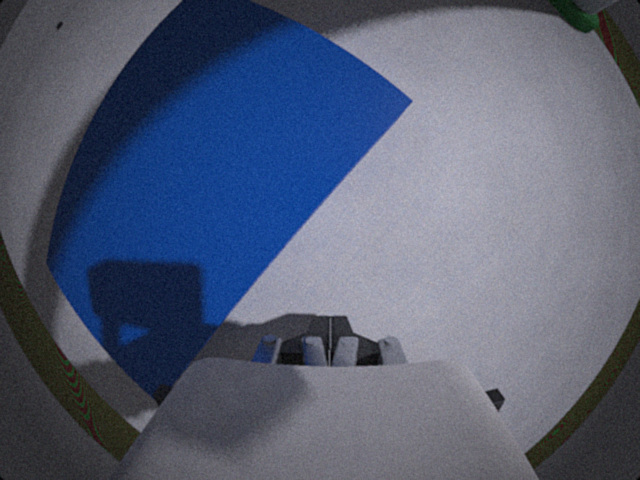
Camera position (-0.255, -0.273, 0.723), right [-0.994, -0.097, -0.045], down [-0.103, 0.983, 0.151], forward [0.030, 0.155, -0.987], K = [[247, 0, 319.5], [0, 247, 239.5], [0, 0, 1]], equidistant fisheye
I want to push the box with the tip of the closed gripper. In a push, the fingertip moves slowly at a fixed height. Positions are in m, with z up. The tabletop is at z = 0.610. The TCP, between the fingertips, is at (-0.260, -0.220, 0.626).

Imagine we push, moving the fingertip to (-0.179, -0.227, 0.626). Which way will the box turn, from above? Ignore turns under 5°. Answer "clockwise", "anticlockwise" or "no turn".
clockwise

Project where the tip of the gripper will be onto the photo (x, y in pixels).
(168, 286)
